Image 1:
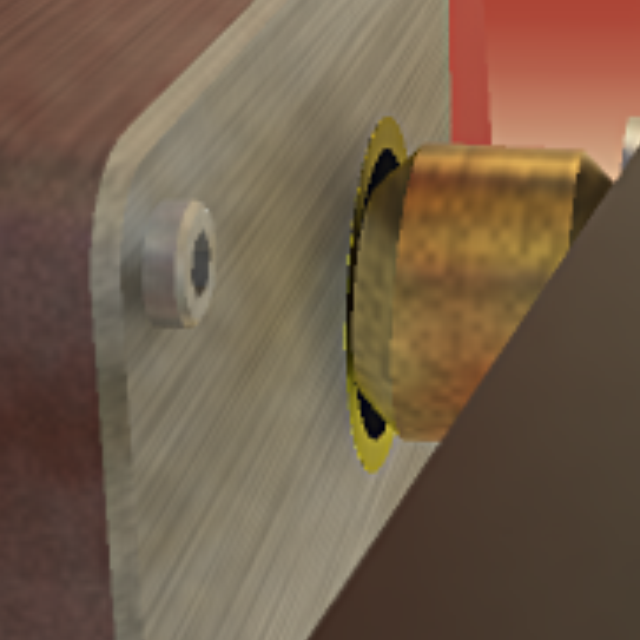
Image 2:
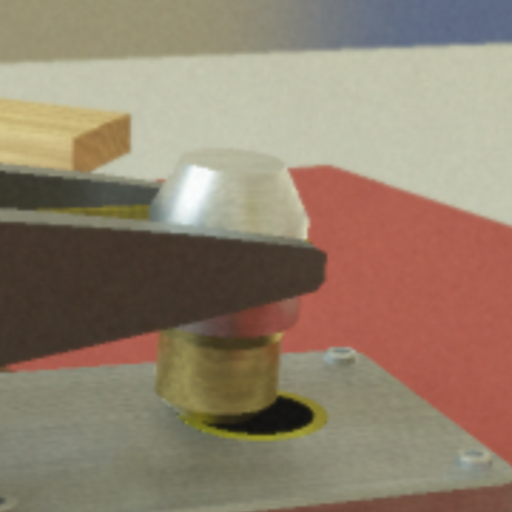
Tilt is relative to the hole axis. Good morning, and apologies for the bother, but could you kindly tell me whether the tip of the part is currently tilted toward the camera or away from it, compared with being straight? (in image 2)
Away
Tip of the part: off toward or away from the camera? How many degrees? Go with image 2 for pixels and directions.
Away, 1.7°
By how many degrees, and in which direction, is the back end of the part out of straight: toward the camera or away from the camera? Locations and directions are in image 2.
1.7°, toward the camera
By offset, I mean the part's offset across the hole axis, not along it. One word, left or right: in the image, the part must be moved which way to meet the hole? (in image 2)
right
